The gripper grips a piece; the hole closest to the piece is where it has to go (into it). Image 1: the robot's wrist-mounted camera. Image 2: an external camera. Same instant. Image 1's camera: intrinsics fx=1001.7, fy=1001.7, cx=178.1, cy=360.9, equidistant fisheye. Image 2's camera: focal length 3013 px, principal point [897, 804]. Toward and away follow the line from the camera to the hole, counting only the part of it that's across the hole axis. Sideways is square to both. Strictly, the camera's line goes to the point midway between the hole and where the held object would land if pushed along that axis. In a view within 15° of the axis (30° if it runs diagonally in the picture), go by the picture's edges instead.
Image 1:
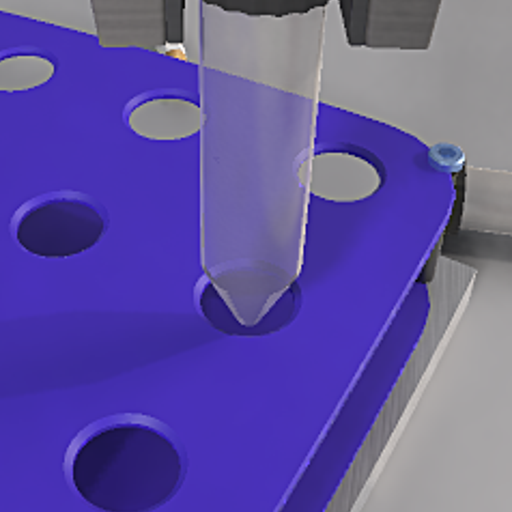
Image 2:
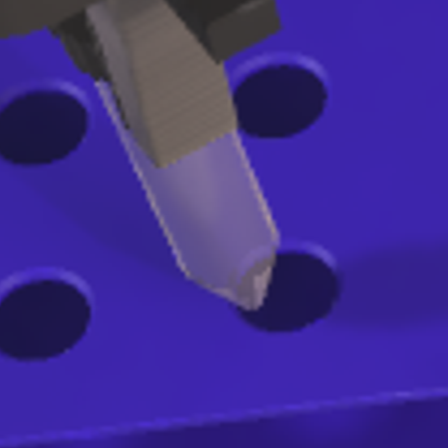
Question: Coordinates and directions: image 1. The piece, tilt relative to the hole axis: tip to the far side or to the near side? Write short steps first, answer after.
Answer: If it were straight, the piece would be seen about 43° from end-on
It's seen about 40° from end-on
Its rear end leans 43 - 40 = 3° to the near side, so its tip points to the far side
Final answer: Far side
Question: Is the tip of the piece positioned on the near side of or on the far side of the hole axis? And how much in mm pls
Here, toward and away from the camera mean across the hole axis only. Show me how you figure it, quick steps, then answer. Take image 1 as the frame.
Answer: Image 1: tip at [248, 316], hole at [247, 296]
Image 2: tip at [250, 299], hole at [284, 286]
Let g be the gap along the axis, d the offset away from image 1's camera, and s the offset to the right in image 1
s ≈ 0.2 mm
In image 1 it looks -3.0 mm out along the axis: 0.69 g + 0.72 d = -3.0
In image 2 it looks -5.1 mm across the axis (right is positive): 0.97 d + 0.23 s = -5.1
Solving: g = 1.2 mm, d = -5.3 mm
Final answer: 5.3 mm to the near side
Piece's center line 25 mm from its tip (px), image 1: [254, 195]
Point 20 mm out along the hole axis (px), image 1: [251, 198]
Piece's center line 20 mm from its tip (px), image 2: [214, 215]
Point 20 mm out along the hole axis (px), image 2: [255, 198]
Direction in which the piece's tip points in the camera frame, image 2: [0.06, 0.43, 0.90]
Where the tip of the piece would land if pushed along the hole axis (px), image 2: [252, 304]
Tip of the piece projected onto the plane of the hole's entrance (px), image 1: [248, 321]
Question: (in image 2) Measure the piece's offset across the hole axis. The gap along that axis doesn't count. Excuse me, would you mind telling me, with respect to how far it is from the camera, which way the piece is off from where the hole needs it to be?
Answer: Too near the camera
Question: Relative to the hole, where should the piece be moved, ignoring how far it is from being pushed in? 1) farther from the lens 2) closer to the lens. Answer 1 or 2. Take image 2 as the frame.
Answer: 1
